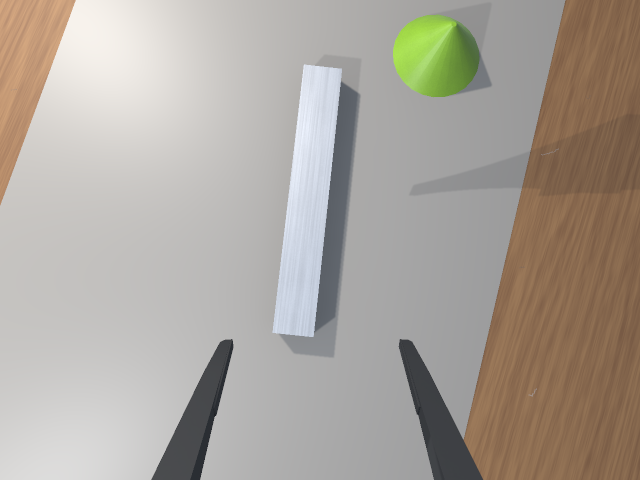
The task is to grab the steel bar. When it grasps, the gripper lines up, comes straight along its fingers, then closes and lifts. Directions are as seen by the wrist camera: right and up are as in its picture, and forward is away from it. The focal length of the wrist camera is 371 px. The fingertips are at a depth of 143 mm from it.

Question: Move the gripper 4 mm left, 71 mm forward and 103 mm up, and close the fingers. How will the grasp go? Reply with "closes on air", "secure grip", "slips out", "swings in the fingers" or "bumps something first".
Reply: closes on air

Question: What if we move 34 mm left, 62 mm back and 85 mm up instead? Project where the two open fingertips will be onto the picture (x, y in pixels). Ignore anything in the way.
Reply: [12, 33] and [305, 37]

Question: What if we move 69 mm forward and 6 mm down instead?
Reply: [261, 319] and [373, 319]

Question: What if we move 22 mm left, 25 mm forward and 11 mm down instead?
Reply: [197, 352] and [339, 351]

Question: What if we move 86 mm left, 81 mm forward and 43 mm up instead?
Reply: [122, 233] and [228, 234]

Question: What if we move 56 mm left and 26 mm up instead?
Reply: [86, 273] and [253, 274]

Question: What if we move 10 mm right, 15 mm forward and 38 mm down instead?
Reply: [265, 422] and [415, 421]

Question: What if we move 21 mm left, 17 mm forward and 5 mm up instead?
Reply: [193, 319] and [341, 319]

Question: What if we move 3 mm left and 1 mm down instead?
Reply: [224, 345] and [390, 345]
